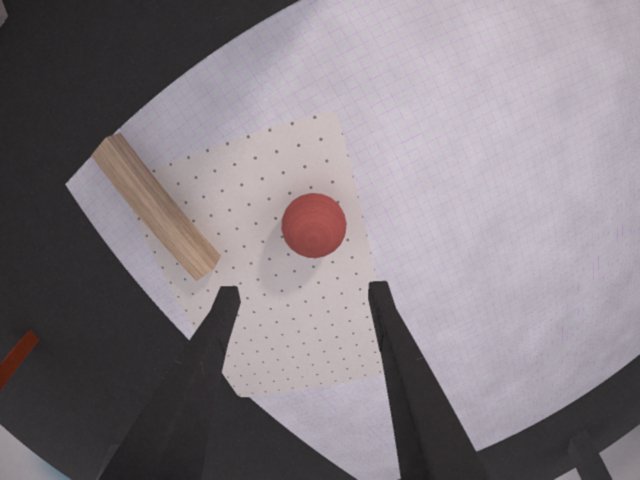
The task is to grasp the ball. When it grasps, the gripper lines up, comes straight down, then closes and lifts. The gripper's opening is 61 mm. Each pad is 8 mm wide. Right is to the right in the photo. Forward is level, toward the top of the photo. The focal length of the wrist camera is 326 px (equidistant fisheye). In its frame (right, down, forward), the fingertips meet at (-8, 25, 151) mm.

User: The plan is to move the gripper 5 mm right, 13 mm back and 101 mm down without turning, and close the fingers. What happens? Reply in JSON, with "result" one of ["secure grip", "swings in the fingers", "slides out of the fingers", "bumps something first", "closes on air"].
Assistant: {"result": "secure grip"}
